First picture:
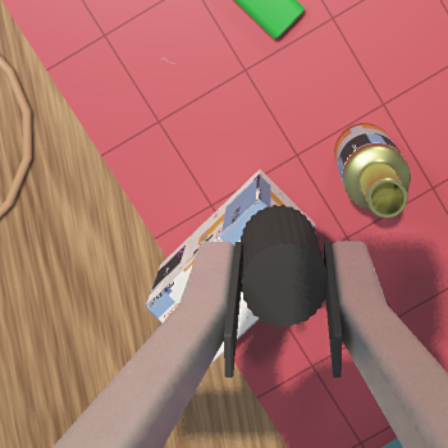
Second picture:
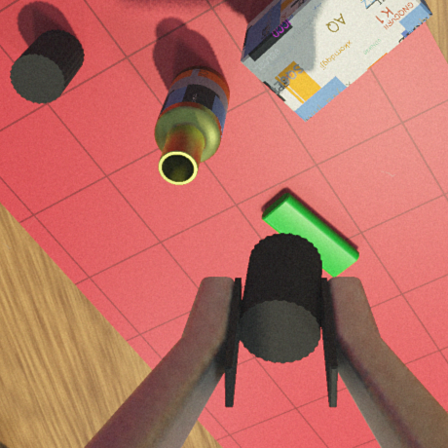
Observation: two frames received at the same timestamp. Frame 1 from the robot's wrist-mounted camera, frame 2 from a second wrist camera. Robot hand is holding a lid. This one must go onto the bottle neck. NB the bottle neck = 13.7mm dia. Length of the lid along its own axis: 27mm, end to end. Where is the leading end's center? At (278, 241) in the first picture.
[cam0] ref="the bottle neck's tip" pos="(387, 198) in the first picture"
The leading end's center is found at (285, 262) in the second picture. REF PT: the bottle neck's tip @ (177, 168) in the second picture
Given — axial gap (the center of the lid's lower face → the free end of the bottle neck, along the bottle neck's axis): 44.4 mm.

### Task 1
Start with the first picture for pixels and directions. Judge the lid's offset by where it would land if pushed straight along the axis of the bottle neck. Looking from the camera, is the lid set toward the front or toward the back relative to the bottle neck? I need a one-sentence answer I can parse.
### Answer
It is set toward the front.
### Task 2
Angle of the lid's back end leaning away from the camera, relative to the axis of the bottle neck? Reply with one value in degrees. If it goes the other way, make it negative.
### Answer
1
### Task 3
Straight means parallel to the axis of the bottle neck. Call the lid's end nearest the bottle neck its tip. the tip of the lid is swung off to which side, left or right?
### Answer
left
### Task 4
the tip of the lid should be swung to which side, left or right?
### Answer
right
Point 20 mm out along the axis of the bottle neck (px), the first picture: (398, 219)
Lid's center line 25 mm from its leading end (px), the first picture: (284, 282)
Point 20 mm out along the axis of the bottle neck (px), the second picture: (167, 202)
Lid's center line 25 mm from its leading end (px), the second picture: (279, 328)
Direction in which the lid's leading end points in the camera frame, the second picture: [0.07, -0.41, 0.91]
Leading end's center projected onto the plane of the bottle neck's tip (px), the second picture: (287, 177)
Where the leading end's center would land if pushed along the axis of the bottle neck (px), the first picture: (276, 190)
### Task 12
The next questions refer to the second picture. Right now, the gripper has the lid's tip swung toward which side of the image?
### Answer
Right
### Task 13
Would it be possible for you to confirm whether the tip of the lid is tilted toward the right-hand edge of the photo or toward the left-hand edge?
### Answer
It is tilted toward the right-hand edge.
